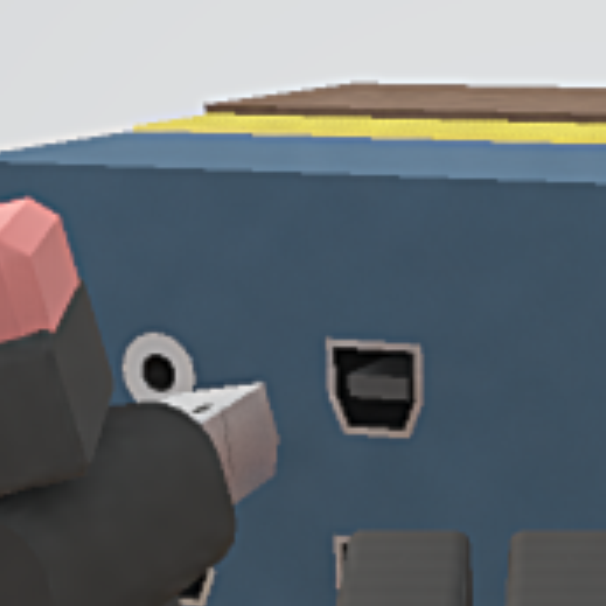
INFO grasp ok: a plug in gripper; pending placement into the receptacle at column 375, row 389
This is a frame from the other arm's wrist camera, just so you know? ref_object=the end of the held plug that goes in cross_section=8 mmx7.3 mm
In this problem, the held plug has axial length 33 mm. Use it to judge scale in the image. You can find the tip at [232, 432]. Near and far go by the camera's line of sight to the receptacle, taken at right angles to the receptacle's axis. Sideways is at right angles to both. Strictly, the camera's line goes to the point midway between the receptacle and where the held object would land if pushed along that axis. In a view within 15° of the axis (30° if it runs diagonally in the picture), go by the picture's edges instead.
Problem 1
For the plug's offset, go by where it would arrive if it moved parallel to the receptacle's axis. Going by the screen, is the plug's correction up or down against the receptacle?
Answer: The correction is down on the screen.
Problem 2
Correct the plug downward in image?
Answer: Yes
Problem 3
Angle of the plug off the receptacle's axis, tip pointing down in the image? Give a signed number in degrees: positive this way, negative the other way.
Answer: -5
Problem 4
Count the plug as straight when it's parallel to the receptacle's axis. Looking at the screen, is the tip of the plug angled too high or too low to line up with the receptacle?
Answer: Too high
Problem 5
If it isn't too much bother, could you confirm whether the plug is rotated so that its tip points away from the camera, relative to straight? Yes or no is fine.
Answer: No
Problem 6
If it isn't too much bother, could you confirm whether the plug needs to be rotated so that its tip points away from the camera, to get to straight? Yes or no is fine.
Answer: Yes
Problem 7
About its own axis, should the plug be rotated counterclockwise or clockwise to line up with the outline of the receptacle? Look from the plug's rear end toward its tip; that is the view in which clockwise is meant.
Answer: clockwise
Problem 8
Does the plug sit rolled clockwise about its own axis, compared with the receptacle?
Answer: no
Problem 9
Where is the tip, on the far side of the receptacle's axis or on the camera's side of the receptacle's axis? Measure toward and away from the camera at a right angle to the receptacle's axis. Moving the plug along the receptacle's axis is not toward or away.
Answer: camera's side
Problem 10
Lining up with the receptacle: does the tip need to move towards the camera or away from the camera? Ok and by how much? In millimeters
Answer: away, 9 mm
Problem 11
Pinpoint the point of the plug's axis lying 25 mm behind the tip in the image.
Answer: [46, 556]
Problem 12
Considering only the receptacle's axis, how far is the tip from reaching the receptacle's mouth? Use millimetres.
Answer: 41 mm
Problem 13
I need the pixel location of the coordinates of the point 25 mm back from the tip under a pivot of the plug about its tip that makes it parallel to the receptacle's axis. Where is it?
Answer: [43, 519]
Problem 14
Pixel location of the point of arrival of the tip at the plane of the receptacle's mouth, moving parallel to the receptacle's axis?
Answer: [442, 335]
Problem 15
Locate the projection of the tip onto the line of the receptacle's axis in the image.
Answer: [154, 496]
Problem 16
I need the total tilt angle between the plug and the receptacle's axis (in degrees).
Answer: 6 degrees
